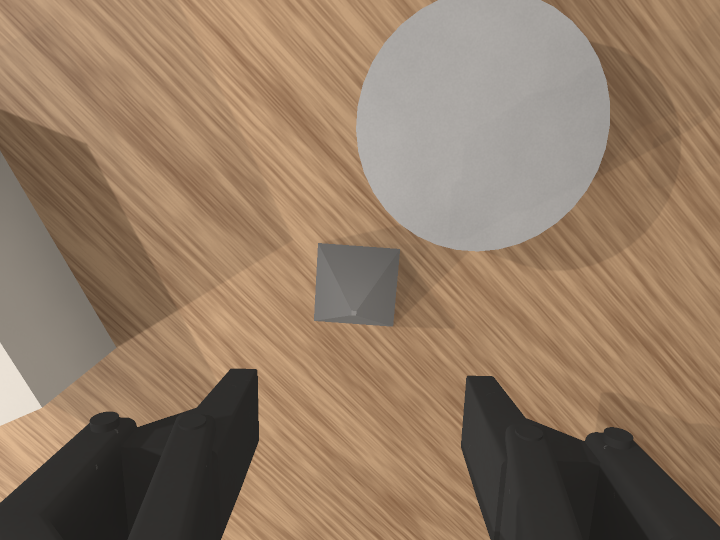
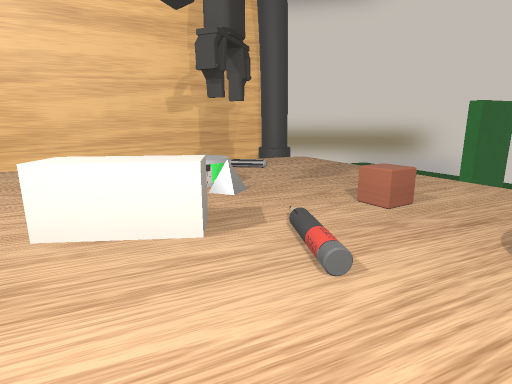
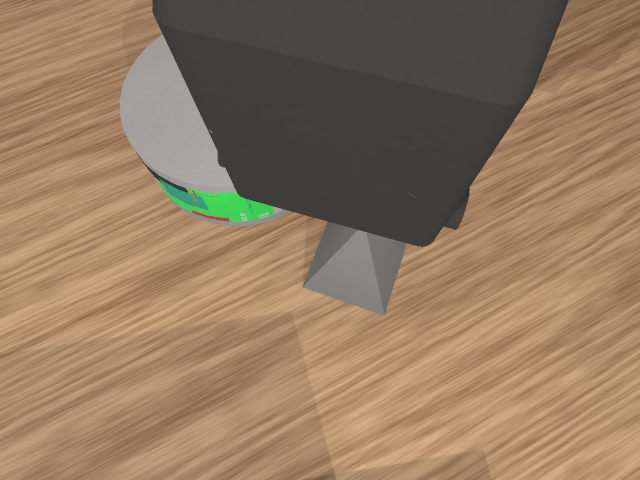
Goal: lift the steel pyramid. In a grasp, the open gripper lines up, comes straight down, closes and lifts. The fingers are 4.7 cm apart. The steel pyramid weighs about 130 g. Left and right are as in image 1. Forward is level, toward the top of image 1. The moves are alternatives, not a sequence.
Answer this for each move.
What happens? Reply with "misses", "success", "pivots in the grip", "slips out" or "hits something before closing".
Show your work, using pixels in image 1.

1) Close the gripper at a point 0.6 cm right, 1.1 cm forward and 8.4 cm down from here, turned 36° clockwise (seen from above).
Open fingertips: (330, 236) and (426, 310)
Their height above the table: 2.4 cm
Way in: clear.
The fingers overlap it by 0.6 cm from their tips.
They meet a corner or a slope.
That's too steep for friction to hold.
Answer: slips out

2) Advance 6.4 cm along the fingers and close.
Open fingertips: (296, 316) and (430, 320)
Their height above the table: 4.4 cm
Way in: clear.
Between the pads: nothing. They close 0.7 cm short of it.
Answer: misses
